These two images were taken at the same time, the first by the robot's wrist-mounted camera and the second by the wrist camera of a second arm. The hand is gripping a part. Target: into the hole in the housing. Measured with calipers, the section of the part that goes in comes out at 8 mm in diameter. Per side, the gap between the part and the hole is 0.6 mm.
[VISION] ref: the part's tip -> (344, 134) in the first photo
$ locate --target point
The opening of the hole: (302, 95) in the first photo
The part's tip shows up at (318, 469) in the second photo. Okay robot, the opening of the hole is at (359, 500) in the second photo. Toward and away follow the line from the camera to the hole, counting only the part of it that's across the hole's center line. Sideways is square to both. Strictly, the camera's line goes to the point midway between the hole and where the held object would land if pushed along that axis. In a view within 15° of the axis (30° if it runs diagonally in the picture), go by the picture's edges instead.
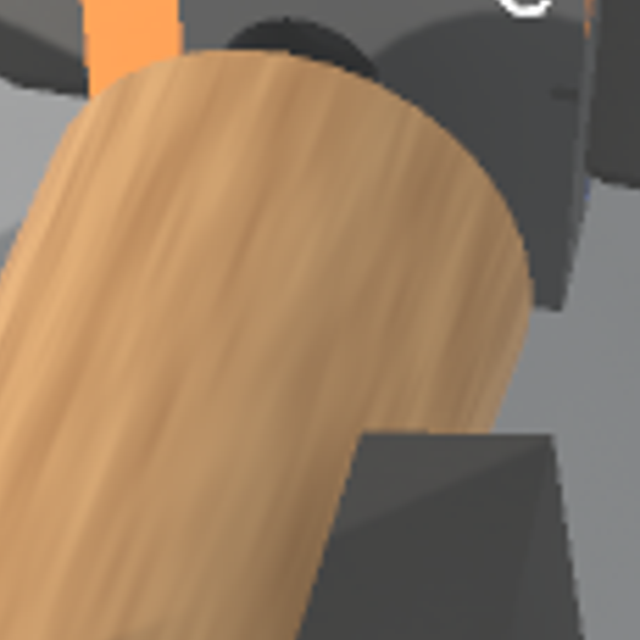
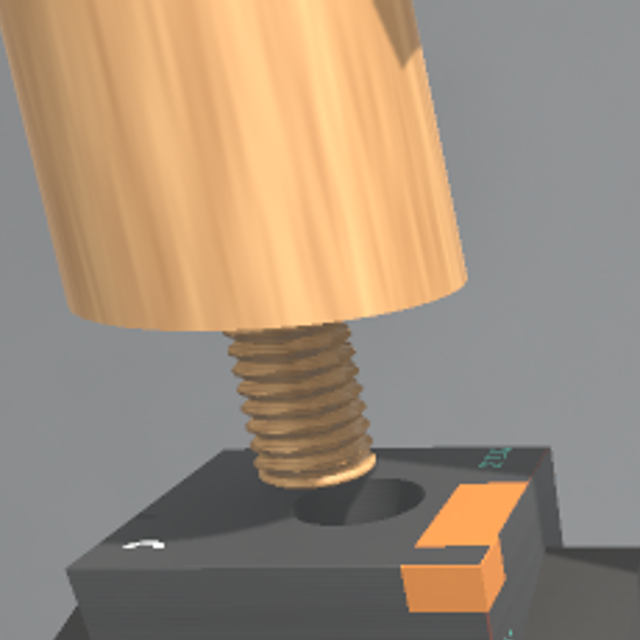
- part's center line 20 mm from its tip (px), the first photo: (253, 359)
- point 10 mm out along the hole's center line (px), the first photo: (260, 199)
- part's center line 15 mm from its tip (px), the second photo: (269, 246)
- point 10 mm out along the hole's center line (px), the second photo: (328, 359)
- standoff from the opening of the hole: 2.1 mm
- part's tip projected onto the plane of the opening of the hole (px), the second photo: (325, 498)
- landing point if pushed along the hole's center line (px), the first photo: (352, 113)

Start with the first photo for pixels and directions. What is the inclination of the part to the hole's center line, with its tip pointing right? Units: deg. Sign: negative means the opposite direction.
1
